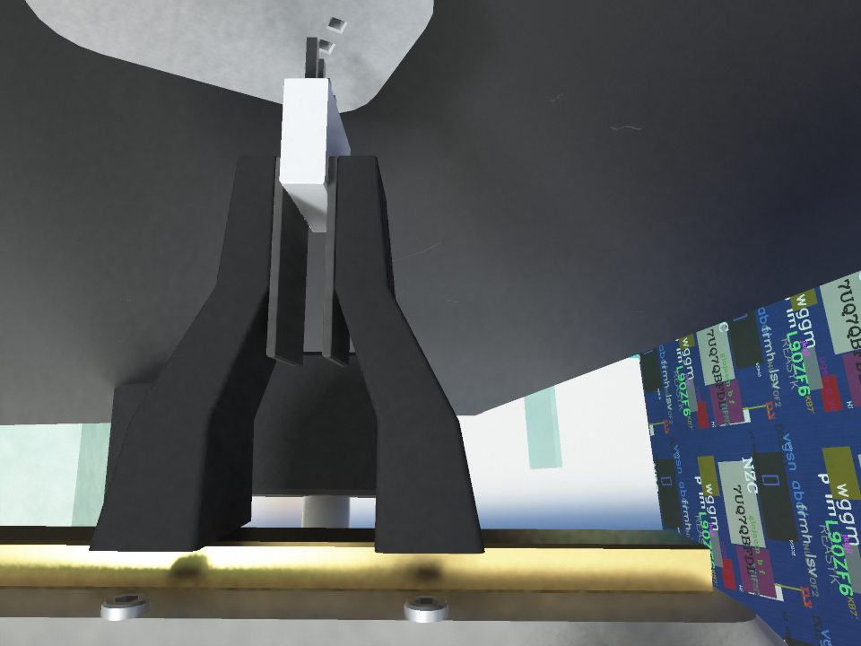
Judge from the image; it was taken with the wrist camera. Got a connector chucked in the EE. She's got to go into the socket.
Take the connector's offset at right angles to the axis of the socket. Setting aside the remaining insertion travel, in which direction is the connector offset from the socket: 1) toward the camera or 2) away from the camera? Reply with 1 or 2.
1
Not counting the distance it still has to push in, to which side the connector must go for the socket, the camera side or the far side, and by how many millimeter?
To the far side, 1 mm.
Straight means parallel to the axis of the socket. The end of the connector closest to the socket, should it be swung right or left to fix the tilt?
It should be swung left.
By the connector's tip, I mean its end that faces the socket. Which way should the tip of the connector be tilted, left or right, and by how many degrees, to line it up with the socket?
Left, 2 degrees
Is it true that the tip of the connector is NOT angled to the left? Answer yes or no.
yes
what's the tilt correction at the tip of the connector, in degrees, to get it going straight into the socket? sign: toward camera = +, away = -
-6°
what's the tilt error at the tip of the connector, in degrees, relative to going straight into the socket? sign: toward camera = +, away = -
+6°
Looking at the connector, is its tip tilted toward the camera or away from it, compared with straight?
toward
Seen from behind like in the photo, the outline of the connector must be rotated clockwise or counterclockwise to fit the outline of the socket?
clockwise
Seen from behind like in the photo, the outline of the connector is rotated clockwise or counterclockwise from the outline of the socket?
counterclockwise
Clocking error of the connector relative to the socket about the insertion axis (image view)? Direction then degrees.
CCW 31 deg
